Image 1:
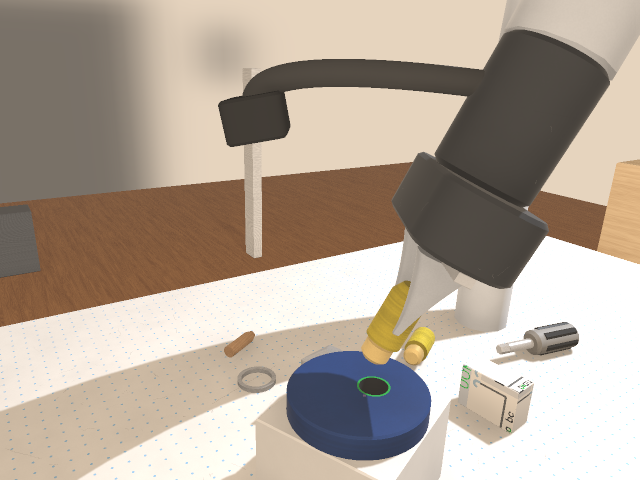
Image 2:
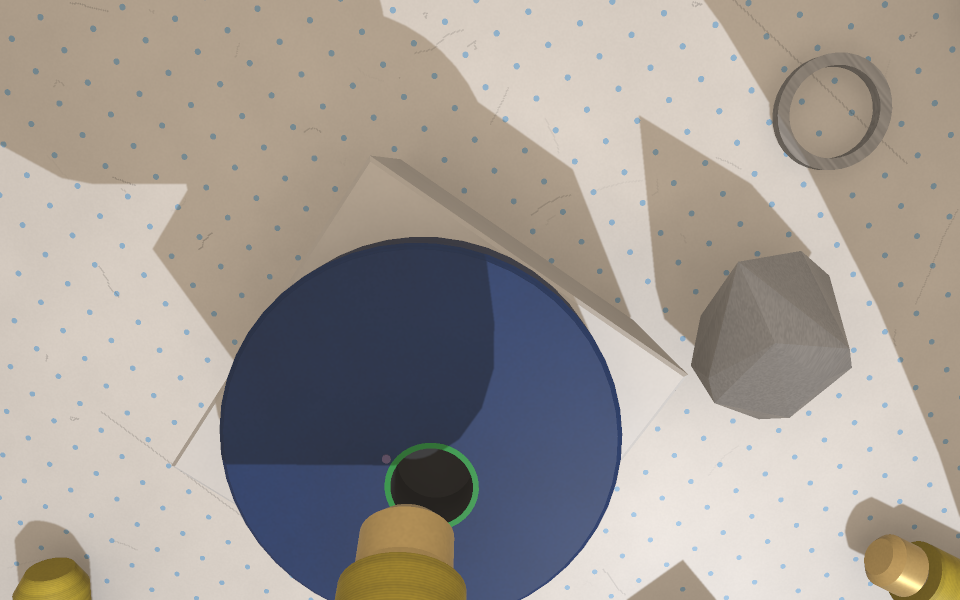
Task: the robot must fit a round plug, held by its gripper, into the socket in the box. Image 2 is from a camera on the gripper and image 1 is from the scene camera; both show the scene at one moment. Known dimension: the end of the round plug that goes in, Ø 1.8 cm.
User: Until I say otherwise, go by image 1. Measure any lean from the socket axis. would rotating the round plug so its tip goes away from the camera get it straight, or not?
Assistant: yes
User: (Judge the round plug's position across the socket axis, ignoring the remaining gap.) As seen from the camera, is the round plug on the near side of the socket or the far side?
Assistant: near
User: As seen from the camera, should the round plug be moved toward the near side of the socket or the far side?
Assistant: far
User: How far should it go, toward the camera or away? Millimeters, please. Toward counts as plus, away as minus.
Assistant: -3 mm
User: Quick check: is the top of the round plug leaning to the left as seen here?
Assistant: No.
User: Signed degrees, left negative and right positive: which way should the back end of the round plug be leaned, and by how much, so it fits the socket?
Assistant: -25°
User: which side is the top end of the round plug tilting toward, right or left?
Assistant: right
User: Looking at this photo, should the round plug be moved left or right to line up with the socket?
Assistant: It should be moved right.
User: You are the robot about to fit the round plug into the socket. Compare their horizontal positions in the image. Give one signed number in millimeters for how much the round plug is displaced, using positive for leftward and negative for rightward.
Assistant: +2 mm
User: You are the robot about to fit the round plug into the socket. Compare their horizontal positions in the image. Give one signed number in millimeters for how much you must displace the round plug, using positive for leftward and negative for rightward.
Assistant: -2 mm
